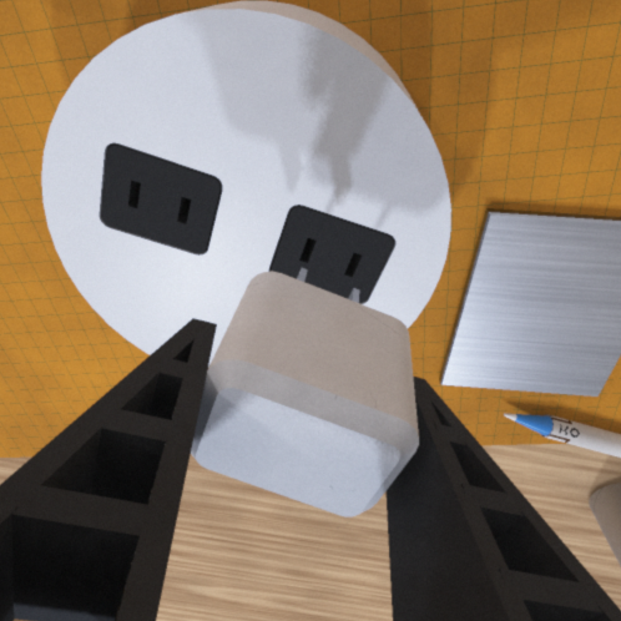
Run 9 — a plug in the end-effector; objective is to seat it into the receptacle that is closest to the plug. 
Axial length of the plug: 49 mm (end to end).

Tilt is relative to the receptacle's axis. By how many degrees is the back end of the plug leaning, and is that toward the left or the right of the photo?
3.9°, toward the left.

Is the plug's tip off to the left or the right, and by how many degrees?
The right, 3.9°

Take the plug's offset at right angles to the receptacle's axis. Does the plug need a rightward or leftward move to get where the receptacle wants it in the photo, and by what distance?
Rightward, 0.8 mm

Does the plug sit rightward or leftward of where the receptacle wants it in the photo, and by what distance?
Leftward, 0.8 mm

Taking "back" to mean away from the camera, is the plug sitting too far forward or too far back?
too far forward

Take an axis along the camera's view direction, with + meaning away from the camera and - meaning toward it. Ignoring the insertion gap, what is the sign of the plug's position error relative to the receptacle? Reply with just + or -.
-

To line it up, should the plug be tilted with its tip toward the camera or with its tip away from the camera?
Tilt it 2.9° with its tip toward the camera.

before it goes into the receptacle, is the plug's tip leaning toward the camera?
no

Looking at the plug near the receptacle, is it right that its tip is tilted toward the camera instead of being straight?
No
